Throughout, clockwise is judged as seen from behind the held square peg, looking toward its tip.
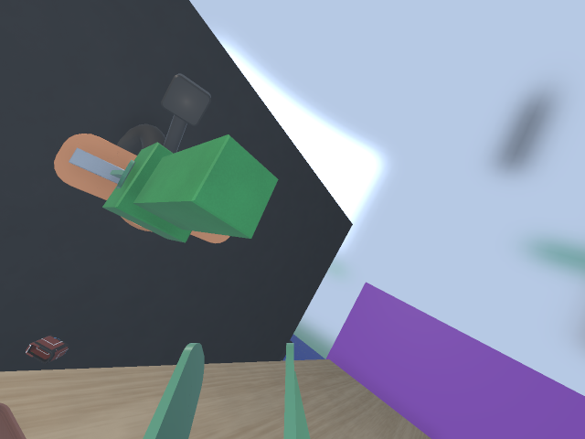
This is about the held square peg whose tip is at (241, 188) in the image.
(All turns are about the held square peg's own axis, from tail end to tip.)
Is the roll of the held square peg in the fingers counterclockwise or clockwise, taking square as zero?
counterclockwise
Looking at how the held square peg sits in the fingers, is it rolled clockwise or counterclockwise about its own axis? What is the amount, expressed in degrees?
4° counterclockwise
